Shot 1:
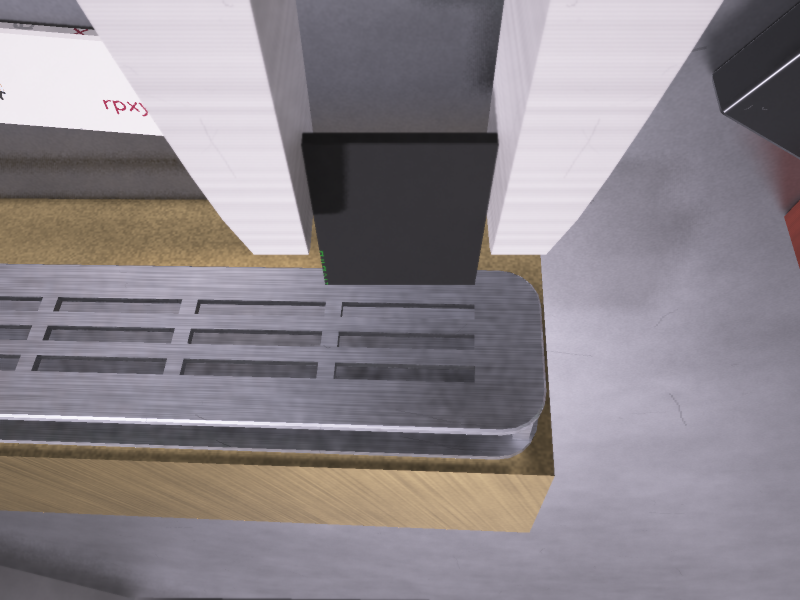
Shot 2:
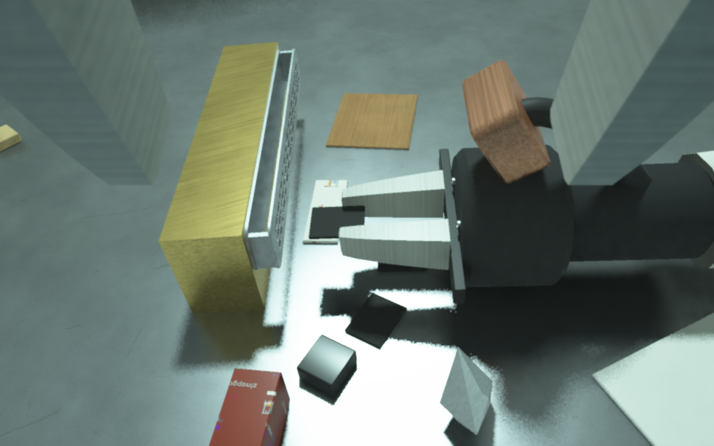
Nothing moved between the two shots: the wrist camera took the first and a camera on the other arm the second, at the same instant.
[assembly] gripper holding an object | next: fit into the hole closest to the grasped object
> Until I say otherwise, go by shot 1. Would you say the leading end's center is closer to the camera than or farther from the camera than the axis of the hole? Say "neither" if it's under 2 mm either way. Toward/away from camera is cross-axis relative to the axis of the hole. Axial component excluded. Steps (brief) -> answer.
Shot 1: leading end at [400, 280], hole at [405, 340]
Shot 2: leading end at [310, 223], hole at [279, 223]
Let g be the gap along the axis, d the offset away from shot 1's camera, and s the offset to the right in shot 1
s ≈ 0.1 mm
In shot 1 it looks 9.8 mm out along the axis: 0.47 g + 0.88 d = 9.8
In shot 2 it looks 18.3 mm out along the axis: 0.98 g + 0.14 d - 0.11 s = 18.3
Solving: g = 18.5 mm, d = 1.3 mm
=> neither
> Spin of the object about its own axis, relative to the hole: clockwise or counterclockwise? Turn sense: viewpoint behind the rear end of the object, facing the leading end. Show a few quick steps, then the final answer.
Across its leading end, its midline runs from [325, 280] to [474, 280]
Matched to the hole, that would run from [326, 277] to [474, 283]
So it's rolled about 3° counterclockwise
=> counterclockwise
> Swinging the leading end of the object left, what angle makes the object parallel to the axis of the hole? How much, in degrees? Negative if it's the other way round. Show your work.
Leading end at [400, 280]
30 mm back along its center line: [400, 149]
If it were straight, that would be at [386, 148]
The difference has a component of 13.3 px right
At about 8.04 px/mm, that's 13.3 / 8.04 = 1.7 mm
Its rear end leans asin(1.7 / 30) = 3° that way, so its leading end points left
=> -3
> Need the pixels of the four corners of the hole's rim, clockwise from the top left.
[338, 331], [474, 334], [474, 350], [336, 347]
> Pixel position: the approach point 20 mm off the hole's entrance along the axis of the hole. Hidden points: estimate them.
[399, 281]
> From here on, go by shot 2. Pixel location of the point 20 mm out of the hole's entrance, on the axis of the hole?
[312, 221]
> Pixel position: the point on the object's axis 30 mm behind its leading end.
[361, 221]
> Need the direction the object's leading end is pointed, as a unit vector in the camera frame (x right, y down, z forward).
[-1.00, 0.03, 0.08]
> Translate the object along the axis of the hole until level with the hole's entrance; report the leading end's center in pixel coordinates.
[279, 225]
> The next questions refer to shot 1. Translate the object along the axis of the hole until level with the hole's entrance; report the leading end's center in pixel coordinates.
[405, 335]
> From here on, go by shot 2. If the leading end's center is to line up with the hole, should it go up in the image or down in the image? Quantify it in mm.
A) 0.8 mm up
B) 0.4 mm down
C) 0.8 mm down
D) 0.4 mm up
A
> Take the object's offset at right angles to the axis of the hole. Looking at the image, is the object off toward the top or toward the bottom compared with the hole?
It's off toward the bottom of the image.
